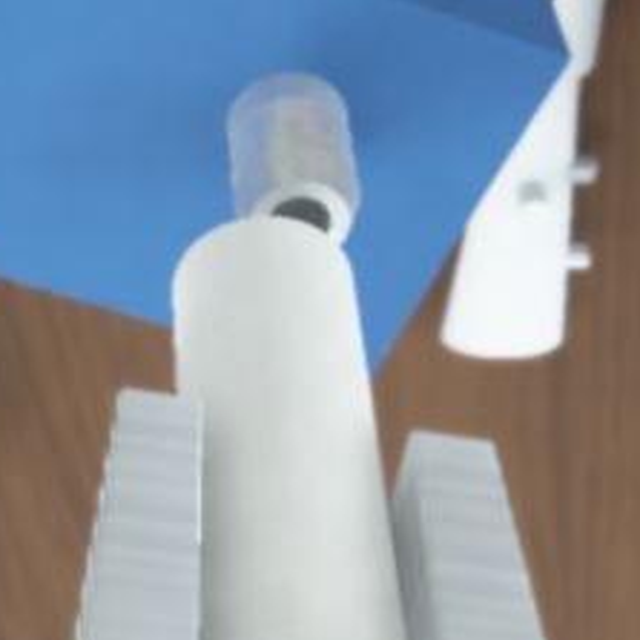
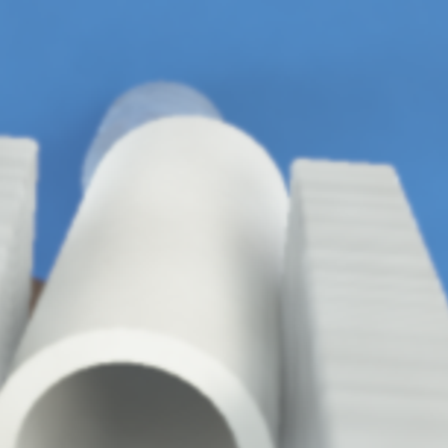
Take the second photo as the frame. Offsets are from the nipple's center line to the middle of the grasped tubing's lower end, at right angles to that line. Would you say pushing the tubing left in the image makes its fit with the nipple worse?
No

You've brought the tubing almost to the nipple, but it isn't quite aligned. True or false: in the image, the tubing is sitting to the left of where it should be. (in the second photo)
False

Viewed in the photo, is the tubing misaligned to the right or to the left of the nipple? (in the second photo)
Right

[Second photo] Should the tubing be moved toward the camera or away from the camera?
away from the camera

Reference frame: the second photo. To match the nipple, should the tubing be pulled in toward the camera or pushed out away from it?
Pushed out

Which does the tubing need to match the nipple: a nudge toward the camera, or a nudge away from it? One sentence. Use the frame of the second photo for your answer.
It needs a nudge away from the camera.
